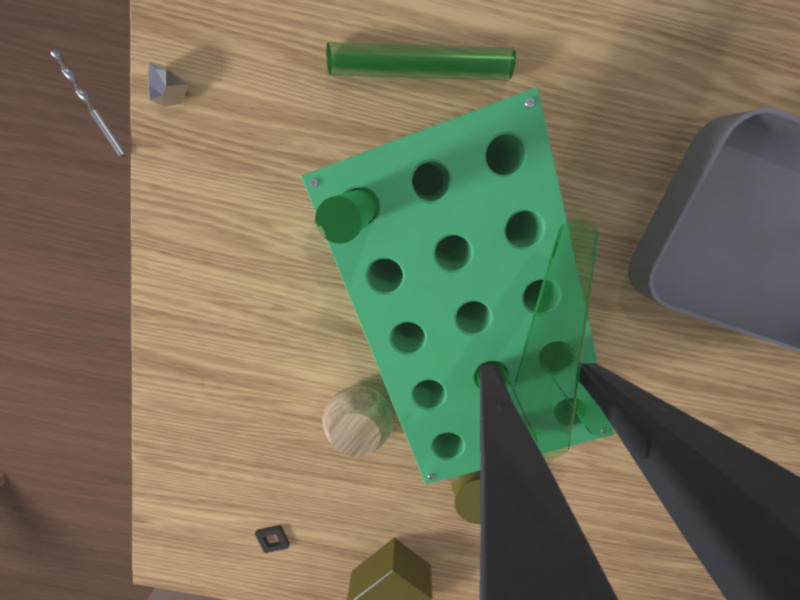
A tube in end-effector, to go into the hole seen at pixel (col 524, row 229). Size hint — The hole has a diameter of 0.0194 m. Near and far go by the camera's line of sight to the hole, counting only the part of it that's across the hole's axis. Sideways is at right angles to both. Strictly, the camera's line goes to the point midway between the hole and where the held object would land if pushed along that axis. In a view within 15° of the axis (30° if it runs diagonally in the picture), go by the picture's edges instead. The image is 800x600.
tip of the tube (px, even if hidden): (577,235)
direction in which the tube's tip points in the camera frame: [0.40, -0.59, 0.70]
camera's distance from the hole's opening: 22.2 cm
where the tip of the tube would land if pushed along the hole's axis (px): (557,227)
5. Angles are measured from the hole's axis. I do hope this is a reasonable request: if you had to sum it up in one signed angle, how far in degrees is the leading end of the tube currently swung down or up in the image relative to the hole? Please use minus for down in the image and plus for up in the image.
+28°
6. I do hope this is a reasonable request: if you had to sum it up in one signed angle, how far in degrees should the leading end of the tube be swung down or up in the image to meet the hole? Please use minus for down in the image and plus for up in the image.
-28°
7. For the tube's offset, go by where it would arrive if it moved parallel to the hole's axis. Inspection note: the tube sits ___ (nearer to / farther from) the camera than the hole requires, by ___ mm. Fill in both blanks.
Farther from, 15.3 mm
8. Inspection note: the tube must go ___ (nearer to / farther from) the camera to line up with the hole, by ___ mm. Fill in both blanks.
Nearer to, 15.3 mm
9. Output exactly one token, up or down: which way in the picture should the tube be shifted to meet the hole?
down
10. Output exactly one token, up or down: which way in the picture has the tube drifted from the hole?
up
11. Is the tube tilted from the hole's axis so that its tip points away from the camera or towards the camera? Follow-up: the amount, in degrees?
15 degrees away
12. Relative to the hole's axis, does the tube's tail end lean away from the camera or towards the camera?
towards
